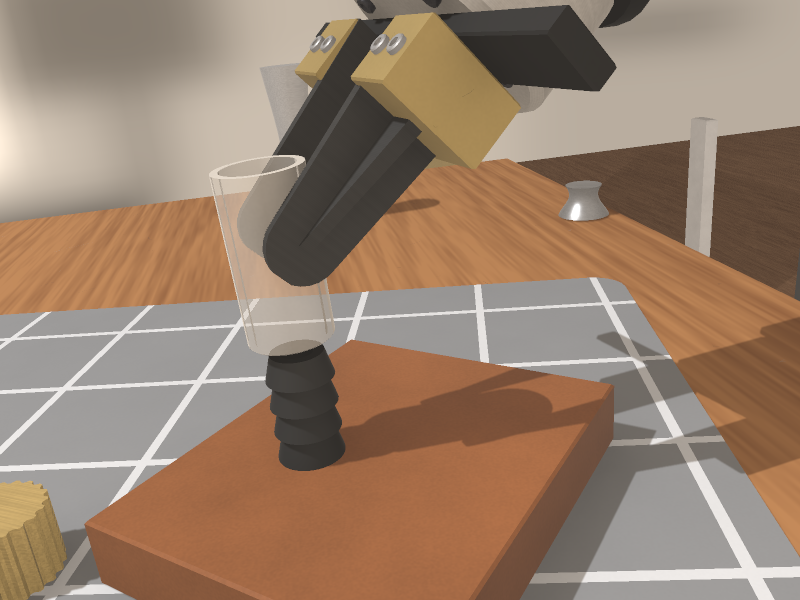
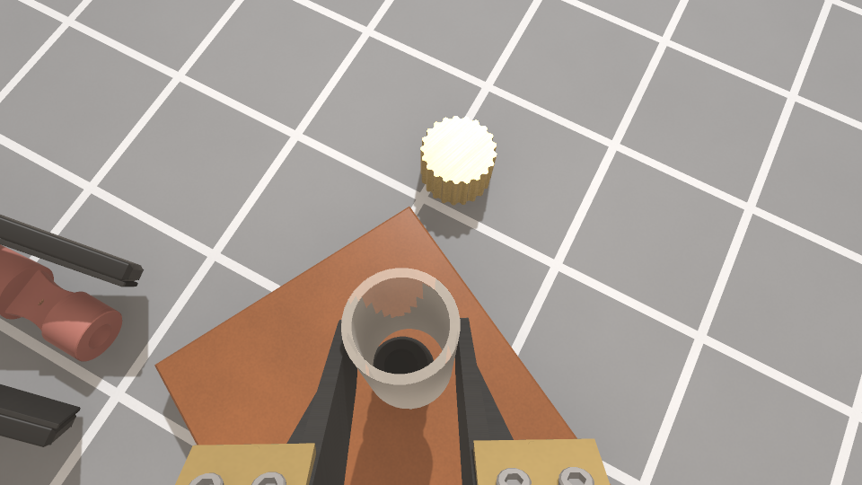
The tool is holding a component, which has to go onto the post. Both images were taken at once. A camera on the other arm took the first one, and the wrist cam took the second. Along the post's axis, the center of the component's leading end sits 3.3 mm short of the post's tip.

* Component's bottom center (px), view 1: x=291, y=335
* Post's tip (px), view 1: x=296, y=351
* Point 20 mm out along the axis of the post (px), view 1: x=284, y=273
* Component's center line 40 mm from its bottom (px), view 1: x=259, y=174
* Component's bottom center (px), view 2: x=409, y=364
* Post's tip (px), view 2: x=401, y=366
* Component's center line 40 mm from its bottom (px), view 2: x=401, y=326
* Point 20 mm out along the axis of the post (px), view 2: x=398, y=354
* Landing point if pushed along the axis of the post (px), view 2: x=409, y=365
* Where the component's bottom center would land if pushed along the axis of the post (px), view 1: x=293, y=348

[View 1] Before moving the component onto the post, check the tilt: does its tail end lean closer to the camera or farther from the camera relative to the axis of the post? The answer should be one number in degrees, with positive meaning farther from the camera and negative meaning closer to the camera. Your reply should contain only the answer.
-1.4

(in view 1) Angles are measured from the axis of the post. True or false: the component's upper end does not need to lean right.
false

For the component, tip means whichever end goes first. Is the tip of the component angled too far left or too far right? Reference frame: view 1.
Too far right

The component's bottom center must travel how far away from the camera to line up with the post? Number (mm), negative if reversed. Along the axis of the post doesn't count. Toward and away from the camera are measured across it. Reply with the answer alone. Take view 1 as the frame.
-2

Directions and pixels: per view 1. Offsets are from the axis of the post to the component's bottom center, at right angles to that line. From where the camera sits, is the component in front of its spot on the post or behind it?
behind

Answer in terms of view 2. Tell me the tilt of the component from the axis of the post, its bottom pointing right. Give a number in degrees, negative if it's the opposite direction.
0.9

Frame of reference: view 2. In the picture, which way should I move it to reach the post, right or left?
left

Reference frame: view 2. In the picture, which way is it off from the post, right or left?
right
